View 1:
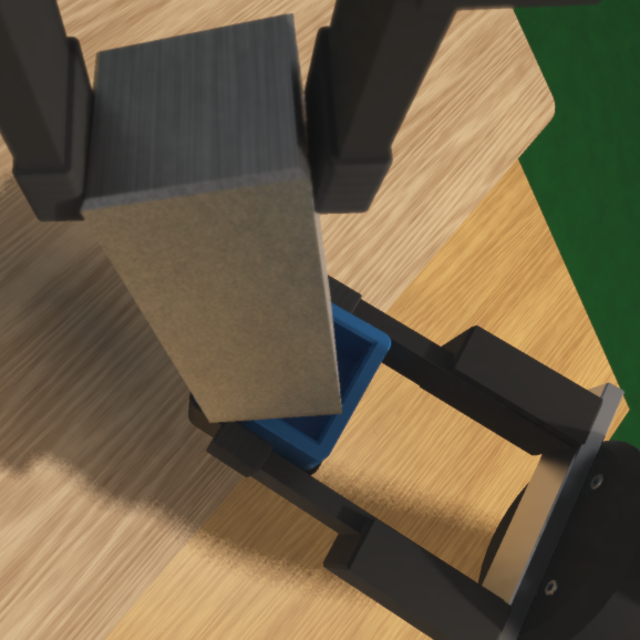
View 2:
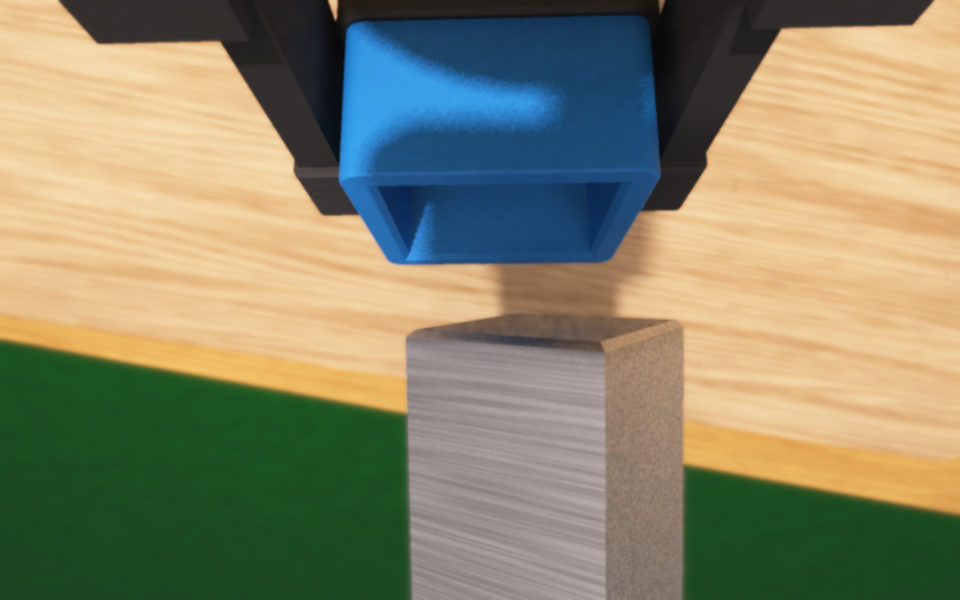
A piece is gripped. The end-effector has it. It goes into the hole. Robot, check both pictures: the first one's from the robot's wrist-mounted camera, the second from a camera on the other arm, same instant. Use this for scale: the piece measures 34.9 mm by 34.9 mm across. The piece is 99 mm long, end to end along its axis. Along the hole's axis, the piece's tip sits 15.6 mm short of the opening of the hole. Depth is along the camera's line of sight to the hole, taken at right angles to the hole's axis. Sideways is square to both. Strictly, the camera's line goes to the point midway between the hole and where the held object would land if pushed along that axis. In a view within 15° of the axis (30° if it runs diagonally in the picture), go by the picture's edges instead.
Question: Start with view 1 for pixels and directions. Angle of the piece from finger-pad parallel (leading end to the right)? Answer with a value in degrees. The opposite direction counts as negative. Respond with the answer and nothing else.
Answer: 11.8
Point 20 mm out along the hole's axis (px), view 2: (500, 345)
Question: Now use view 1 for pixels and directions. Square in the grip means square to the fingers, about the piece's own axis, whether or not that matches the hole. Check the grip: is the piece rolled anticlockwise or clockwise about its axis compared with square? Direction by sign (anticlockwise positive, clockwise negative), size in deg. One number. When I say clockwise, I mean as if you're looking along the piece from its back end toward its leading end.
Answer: -1.0
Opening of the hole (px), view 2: (499, 228)
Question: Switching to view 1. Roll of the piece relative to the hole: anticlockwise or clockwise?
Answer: Anticlockwise
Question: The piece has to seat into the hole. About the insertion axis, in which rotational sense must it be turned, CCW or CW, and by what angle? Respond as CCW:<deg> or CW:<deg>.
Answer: CW:32.7
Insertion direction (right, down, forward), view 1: [0.01, 0.35, 0.94]
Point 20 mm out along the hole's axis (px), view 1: (305, 339)
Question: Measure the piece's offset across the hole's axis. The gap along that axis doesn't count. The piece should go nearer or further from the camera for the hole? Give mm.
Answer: Further, 8.2 mm.
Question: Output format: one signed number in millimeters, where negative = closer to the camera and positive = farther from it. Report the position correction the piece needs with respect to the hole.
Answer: 8.2
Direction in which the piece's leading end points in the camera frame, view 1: [0.26, 0.47, 0.84]
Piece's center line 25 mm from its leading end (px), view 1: (258, 318)
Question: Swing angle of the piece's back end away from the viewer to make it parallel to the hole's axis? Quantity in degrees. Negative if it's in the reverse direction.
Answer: -0.9
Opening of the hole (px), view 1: (294, 359)
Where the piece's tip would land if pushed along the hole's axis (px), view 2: (548, 236)
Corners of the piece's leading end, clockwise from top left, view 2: (415, 329), (517, 312), (675, 319), (600, 341)
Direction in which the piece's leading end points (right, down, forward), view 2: [-0.02, -1.00, -0.07]
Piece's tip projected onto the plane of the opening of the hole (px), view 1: (265, 374)
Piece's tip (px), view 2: (550, 324)
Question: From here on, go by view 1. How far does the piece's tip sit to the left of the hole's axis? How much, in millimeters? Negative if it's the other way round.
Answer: 5.6
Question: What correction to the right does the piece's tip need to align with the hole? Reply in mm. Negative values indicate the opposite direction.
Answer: 5.6
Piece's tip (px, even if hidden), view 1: (272, 360)
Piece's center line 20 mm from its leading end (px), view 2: (551, 439)
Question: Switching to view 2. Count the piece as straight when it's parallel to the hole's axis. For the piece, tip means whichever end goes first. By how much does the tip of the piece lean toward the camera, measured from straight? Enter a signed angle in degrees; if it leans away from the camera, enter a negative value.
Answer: 16.9°
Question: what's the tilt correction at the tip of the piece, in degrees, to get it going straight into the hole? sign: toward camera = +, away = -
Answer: -16.9°
